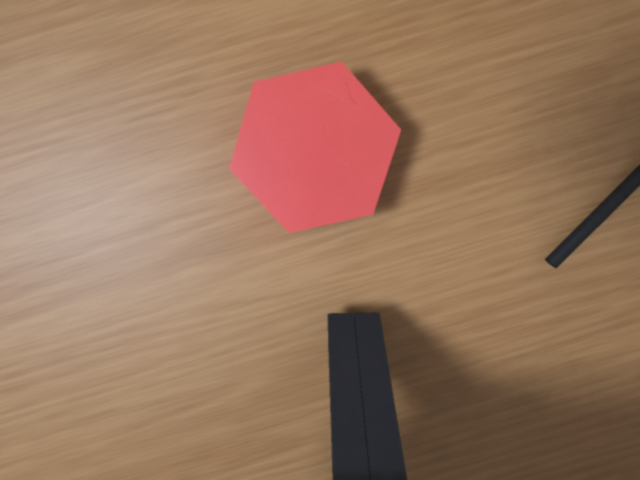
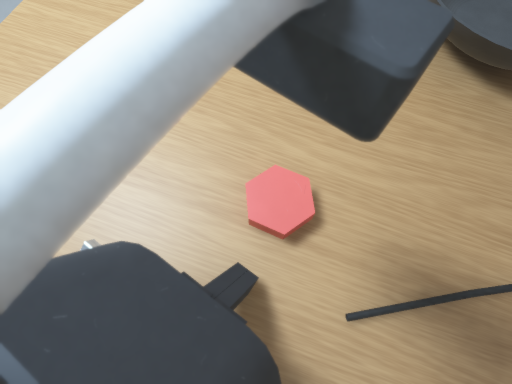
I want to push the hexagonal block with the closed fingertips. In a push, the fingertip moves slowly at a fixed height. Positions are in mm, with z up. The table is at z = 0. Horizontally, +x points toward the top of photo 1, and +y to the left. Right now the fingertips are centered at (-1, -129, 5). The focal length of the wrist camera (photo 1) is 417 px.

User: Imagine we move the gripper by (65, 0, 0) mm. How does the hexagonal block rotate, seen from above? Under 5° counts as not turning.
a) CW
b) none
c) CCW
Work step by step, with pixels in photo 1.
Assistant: The push goes from (352, 323) to (354, 123).
In photo 1, it goes mostly up.
The center of mass is at (314, 151).
The push's line passes right of the center of mass.
Pushing up, right of the center of mass, turns it counterclockwise.
Answer: c
